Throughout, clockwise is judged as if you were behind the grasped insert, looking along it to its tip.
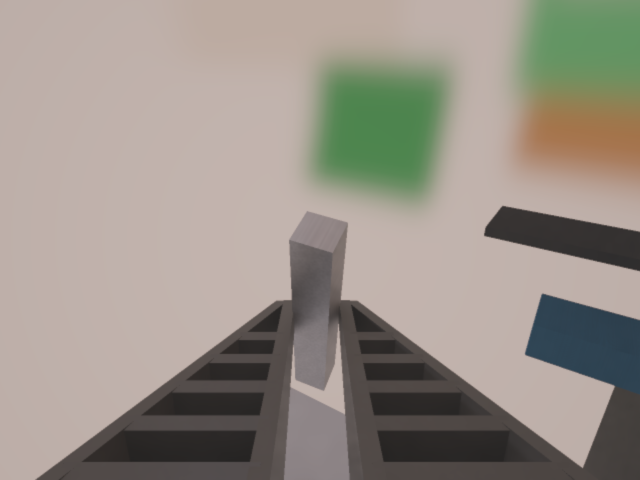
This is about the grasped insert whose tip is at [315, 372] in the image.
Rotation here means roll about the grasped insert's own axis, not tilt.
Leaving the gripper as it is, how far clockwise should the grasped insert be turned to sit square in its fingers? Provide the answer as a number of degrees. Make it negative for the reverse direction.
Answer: -22
